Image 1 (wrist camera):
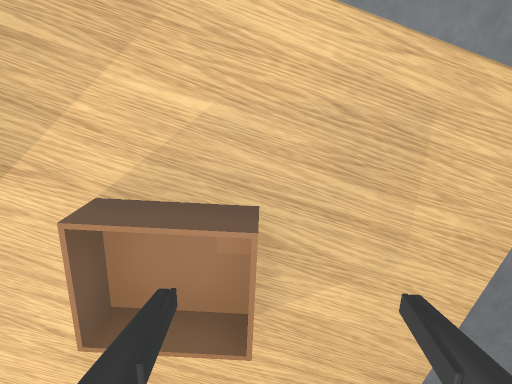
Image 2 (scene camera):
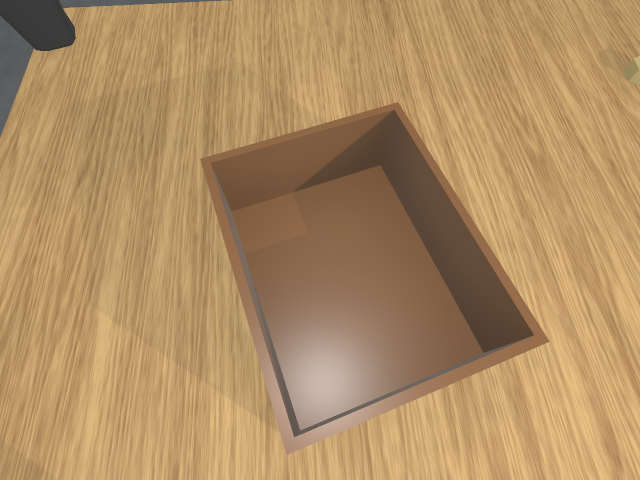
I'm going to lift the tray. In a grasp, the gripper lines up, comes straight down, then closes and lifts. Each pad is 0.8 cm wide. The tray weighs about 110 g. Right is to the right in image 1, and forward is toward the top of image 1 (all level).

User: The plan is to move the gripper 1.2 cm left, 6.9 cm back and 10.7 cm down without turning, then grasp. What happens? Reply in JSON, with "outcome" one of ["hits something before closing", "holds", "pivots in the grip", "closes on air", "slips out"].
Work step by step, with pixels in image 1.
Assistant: Open fingertips: (205, 285) and (312, 288)
Their height above the table: 2.7 cm
Way in: clear.
The fingers overlap it by 2.2 cm from their tips.
Width at the pads: 0.3 cm
Once gripped, the pads press on it head-on.
Weight: about 110 g
Center of mass: (173, 272), 6.2 cm horizontally from the middle of where it's gripped
The pads can hold that.
Answer: {"outcome": "holds"}
